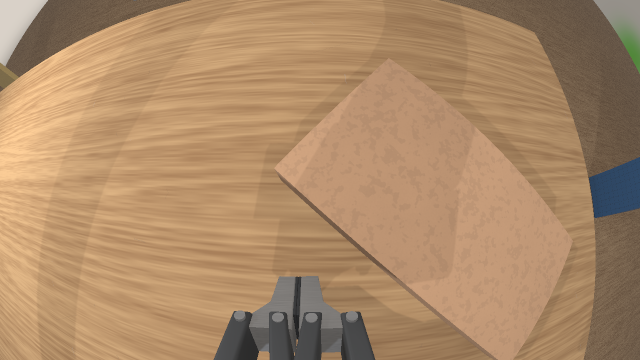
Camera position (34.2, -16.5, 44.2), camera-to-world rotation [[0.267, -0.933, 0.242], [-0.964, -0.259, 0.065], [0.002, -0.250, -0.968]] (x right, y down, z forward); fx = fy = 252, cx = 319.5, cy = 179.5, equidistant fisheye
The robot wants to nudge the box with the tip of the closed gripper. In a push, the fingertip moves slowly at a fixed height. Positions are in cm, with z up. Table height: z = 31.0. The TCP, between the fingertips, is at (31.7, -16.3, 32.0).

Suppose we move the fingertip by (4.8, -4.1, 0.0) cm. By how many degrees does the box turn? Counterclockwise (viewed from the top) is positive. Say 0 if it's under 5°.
-13
